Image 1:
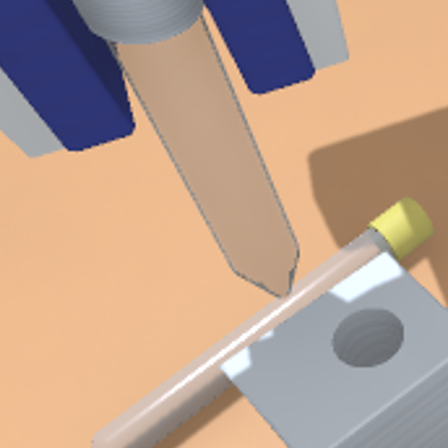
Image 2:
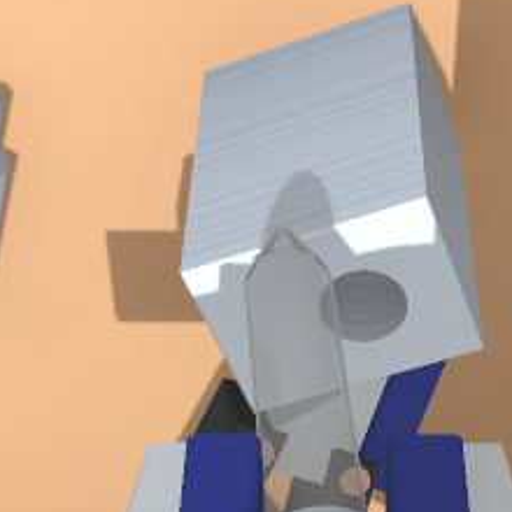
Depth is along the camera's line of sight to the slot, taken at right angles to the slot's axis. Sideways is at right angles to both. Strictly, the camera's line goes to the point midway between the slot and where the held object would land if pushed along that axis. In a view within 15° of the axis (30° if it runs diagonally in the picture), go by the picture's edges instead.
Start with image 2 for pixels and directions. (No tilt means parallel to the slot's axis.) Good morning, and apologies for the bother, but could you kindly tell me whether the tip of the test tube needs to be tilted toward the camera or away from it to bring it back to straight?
Away
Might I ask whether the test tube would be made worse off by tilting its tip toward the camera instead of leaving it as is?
Yes
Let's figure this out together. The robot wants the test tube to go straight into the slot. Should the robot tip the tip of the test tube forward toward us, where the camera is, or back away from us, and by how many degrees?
Back away from us, 4 degrees.
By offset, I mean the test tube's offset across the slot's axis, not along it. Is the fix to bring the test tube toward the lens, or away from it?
Away from the lens, 12 mm.
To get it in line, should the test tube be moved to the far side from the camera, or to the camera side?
To the far side from the camera, 12 mm.
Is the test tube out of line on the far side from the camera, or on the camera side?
On the camera side, 12 mm.
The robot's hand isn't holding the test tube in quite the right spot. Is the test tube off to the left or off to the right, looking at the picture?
It's off to the left.
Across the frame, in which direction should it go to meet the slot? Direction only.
right
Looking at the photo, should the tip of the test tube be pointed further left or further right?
It should be pointed further right.
